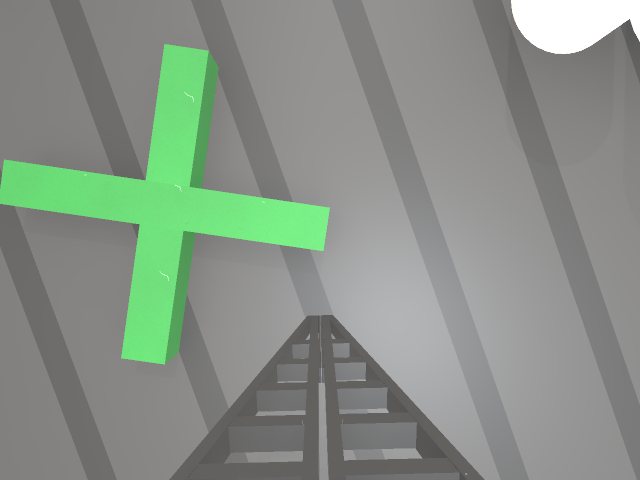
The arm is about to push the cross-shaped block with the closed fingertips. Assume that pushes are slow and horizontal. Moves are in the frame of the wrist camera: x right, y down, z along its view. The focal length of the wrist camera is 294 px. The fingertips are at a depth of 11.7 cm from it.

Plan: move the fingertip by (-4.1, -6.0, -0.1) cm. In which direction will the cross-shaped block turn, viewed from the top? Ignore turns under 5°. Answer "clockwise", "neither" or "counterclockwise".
counterclockwise

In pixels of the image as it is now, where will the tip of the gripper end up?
(216, 169)

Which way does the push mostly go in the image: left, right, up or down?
up

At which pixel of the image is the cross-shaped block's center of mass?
(171, 207)

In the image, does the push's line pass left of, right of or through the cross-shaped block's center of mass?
Right of it
